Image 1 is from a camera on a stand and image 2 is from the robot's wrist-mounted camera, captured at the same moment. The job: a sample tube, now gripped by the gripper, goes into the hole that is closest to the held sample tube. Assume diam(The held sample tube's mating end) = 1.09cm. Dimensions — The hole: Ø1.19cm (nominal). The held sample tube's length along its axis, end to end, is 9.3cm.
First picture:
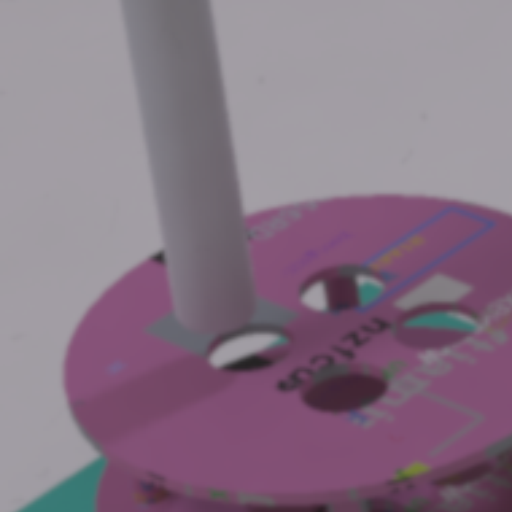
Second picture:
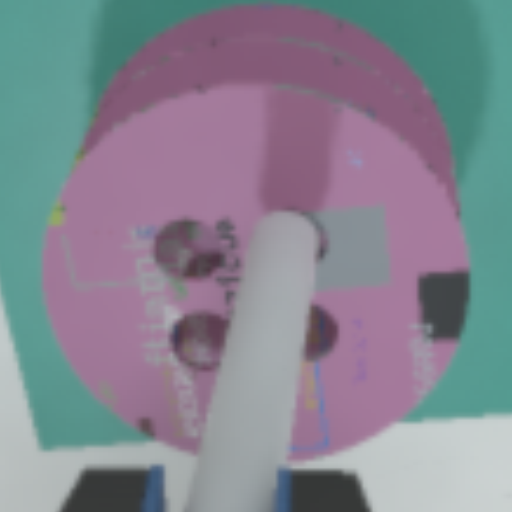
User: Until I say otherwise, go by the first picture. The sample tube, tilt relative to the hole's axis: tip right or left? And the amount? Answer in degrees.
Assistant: left, 1.6 degrees
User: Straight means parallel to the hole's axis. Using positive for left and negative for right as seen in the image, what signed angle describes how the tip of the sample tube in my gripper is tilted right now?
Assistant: 1.6°
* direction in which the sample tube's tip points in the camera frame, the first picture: [0.01, 0.78, 0.62]
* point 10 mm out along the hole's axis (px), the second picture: (289,270)
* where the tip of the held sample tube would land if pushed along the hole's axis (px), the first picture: (227,363)
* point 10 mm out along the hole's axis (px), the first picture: (238,284)
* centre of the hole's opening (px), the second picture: (291,242)
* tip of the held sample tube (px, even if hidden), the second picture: (285,239)
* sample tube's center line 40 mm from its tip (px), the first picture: (173,48)
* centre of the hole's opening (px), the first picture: (250,347)
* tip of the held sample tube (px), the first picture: (217,313)
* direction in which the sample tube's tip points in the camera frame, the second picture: [0.10, -0.52, 0.85]
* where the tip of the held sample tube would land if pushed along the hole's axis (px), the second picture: (287,217)
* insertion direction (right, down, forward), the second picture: [0.05, -0.52, 0.85]
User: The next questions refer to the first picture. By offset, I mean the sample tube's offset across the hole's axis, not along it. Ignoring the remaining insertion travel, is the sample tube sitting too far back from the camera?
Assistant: No.
